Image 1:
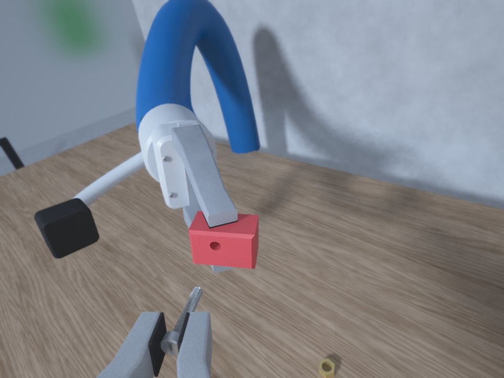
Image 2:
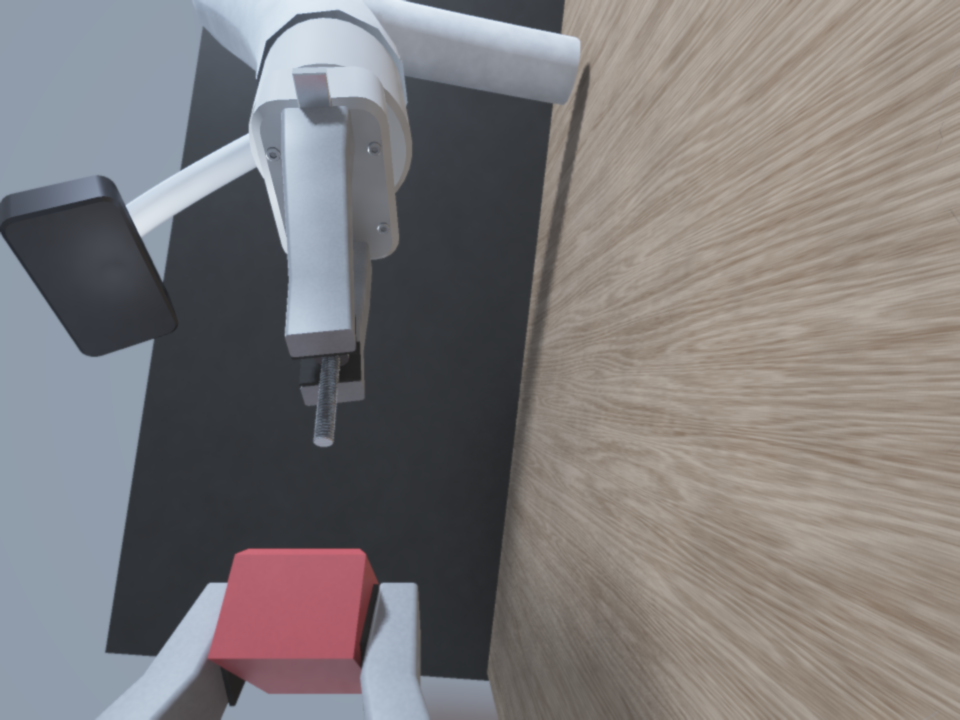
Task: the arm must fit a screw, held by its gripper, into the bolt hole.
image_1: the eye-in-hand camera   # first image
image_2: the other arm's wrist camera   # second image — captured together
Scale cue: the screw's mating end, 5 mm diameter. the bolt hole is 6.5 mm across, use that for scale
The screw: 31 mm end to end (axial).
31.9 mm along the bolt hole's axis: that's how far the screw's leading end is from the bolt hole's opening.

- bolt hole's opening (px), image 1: (215, 246)
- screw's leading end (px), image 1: (198, 290)
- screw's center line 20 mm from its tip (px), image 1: (181, 325)
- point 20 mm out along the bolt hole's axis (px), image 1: (206, 272)
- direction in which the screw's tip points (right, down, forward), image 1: [0.19, -0.44, 0.88]
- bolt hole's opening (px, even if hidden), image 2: (300, 571)
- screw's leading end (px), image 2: (323, 442)
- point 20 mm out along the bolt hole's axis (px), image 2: (316, 487)
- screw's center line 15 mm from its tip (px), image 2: (328, 392)
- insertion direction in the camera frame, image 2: [0.00, 0.78, -0.62]
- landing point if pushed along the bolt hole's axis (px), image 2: (298, 570)
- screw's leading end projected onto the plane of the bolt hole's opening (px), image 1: (213, 245)
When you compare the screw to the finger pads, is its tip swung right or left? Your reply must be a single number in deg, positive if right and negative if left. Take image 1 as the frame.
10
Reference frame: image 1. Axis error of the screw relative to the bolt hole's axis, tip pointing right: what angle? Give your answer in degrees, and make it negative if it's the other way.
5
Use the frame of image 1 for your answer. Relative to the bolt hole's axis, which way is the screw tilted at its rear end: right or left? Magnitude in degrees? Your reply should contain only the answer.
left, 5°
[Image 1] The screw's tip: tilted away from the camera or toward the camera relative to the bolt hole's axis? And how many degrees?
away, 3°
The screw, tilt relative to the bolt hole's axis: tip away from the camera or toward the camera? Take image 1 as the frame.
away
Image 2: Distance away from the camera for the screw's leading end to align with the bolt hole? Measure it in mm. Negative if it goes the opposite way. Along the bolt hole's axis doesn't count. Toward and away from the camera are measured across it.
0.7
